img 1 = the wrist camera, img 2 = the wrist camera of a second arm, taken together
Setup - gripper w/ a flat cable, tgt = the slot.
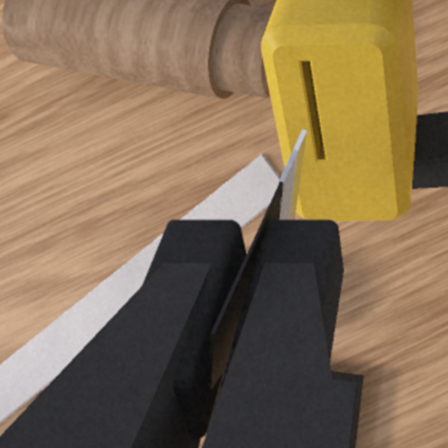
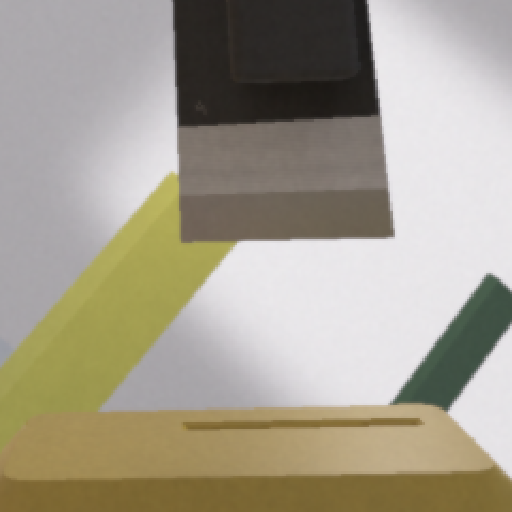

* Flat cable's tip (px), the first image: [298, 179]
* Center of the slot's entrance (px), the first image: [313, 113]
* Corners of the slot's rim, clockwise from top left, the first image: [300, 62], [309, 62], [325, 160], [317, 160]
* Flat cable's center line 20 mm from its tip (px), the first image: [248, 294]
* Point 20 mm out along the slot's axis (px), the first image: [291, 207]
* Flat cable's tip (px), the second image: [285, 240]
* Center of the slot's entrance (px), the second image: [301, 423]
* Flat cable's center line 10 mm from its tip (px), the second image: [276, 122]
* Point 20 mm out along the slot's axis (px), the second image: [284, 172]
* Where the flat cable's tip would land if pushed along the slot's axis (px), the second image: [297, 423]
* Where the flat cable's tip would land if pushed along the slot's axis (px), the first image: [313, 115]
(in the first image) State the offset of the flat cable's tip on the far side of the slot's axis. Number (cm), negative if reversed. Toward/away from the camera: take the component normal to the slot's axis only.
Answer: 0.0
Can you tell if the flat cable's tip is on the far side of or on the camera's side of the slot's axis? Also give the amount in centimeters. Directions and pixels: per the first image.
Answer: 0.0 cm
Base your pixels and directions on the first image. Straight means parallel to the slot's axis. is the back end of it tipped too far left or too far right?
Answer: left
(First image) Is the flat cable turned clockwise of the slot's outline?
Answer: Yes.
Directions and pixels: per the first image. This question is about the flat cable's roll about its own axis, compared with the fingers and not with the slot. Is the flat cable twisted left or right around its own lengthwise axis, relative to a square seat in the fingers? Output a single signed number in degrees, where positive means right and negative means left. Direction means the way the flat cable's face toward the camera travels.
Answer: 12
